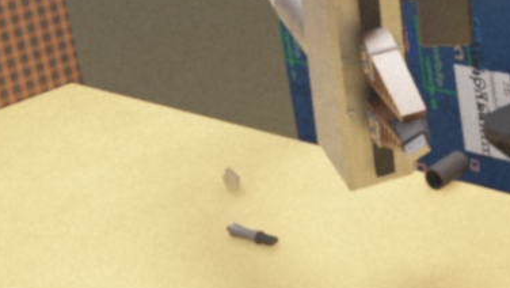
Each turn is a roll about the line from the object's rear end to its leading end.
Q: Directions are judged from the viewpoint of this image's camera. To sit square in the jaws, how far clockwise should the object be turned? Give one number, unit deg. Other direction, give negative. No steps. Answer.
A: 28
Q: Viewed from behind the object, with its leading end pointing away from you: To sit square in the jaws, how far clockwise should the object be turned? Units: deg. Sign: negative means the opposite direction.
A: -28
